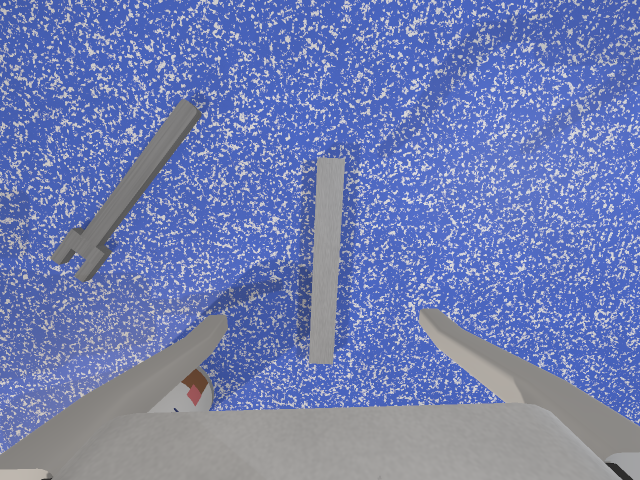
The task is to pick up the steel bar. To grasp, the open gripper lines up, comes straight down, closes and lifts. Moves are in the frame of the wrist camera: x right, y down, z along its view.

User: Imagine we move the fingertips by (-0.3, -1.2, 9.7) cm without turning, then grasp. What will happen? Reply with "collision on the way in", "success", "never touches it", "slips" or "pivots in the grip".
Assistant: success

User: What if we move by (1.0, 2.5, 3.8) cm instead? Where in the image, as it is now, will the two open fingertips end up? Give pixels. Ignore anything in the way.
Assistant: (263, 343) and (412, 339)

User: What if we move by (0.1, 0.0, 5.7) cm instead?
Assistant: (255, 298) and (390, 294)
